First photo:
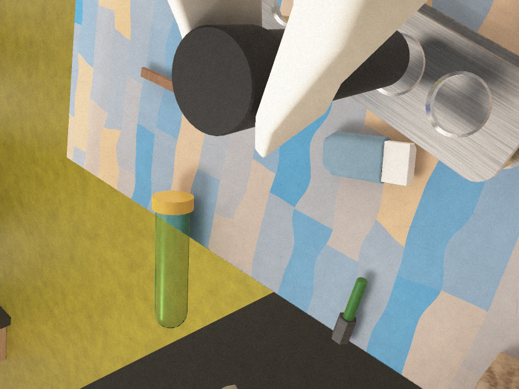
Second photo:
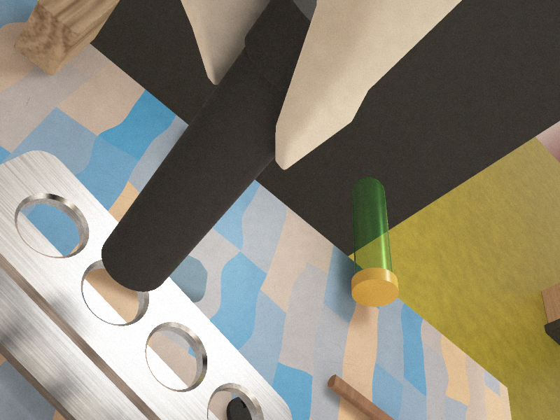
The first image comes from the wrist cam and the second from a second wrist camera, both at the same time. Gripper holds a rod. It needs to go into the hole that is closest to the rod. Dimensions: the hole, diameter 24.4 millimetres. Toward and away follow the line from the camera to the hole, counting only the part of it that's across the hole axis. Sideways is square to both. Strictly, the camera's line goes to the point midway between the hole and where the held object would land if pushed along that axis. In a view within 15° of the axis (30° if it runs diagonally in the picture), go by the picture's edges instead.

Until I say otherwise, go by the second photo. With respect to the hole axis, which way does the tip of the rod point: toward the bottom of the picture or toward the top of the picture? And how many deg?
6 deg down
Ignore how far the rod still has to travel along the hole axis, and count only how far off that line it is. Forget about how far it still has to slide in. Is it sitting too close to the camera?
Yes
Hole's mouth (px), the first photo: [395, 64]
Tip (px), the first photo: [380, 57]
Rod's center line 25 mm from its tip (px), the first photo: [352, 61]
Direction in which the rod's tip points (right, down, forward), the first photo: [0.58, -0.27, 0.77]
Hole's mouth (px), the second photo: [116, 291]
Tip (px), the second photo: [135, 261]
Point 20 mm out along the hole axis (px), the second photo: [143, 267]
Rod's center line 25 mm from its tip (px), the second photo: [170, 217]
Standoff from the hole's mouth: 24.4 mm
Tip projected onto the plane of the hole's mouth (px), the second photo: [101, 291]
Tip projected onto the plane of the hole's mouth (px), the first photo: [406, 58]
